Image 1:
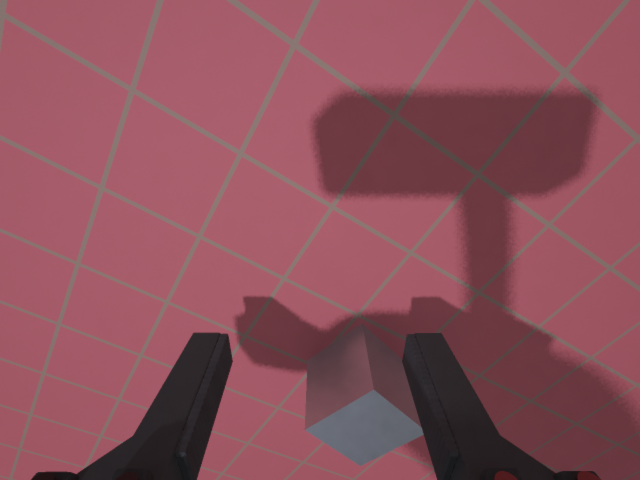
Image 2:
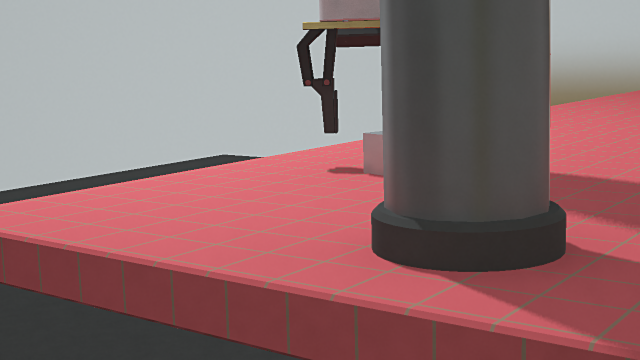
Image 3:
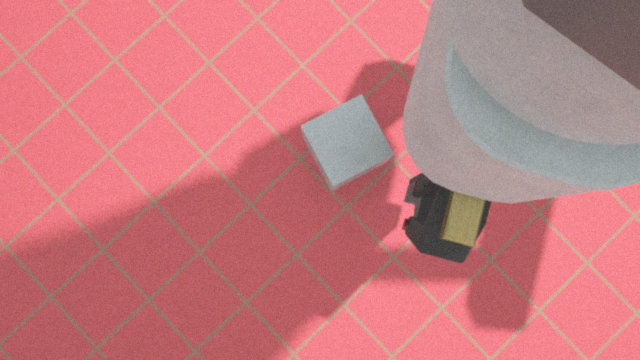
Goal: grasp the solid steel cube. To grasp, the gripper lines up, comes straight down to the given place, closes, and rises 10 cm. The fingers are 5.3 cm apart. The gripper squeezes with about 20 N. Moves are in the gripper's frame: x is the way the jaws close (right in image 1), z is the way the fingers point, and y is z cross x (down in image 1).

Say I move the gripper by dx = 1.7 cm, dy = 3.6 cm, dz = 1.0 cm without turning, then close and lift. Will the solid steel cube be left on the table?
No

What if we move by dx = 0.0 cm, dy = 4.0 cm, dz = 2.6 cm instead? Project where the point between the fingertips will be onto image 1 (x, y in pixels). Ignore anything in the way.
(317, 369)

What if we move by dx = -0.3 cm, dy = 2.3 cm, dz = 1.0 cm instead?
(310, 372)
